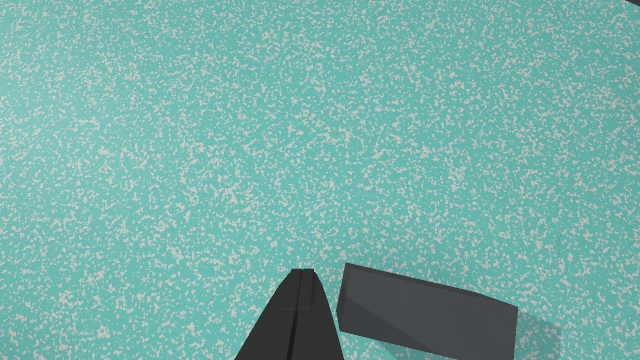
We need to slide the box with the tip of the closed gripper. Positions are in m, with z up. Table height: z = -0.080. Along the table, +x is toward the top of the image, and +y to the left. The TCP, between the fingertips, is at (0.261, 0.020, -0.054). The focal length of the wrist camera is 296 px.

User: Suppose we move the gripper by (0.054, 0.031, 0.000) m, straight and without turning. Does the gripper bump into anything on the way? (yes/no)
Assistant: no
